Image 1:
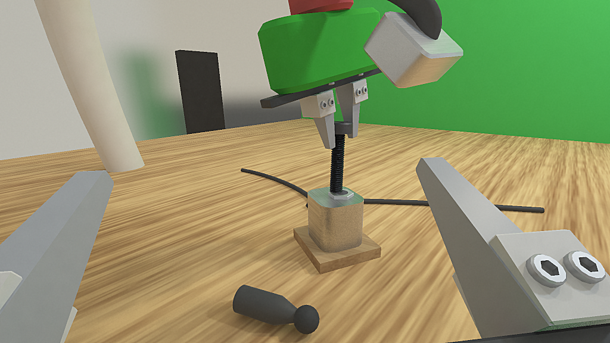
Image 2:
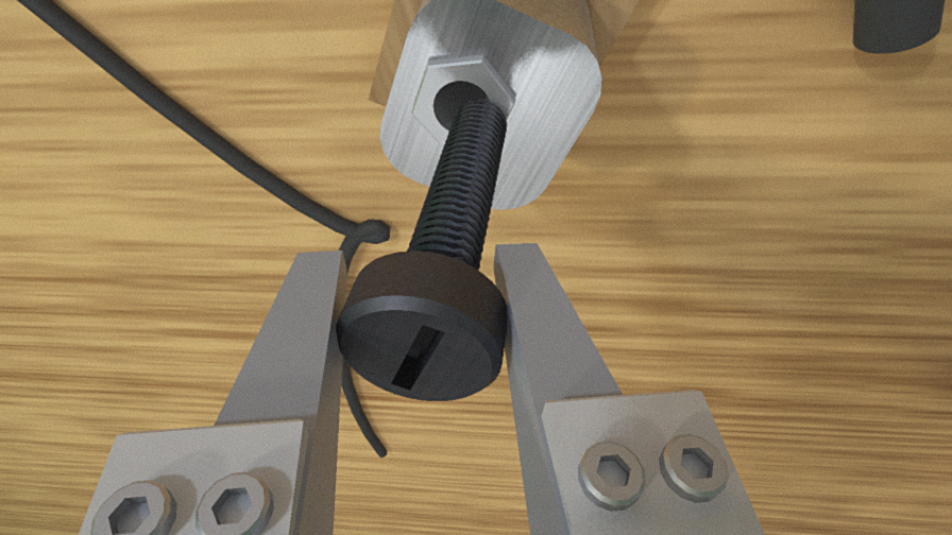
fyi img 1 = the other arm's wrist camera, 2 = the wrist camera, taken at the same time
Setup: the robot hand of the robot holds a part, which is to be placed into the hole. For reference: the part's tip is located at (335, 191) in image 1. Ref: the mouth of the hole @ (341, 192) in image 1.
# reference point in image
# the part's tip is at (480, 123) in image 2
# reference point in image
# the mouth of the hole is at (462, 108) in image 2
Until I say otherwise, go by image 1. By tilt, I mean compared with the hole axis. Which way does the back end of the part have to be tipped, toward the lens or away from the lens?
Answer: Toward the lens
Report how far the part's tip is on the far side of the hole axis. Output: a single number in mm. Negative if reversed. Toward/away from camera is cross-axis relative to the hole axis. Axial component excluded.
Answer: -1.5
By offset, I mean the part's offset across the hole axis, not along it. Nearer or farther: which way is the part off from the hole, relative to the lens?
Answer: Nearer
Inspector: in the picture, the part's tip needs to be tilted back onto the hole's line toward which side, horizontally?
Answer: Right
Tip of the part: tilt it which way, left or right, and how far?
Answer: 2° to the right
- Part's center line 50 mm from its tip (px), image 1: (338, 136)
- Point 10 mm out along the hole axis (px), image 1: (341, 182)
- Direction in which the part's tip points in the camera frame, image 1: [-0.02, 0.97, 0.26]
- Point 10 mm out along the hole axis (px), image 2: (456, 132)
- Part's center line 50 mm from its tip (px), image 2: (434, 291)
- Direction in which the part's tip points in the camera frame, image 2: [0.14, -0.69, 0.71]
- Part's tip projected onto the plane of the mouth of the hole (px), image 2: (480, 120)
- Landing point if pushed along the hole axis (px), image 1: (335, 192)
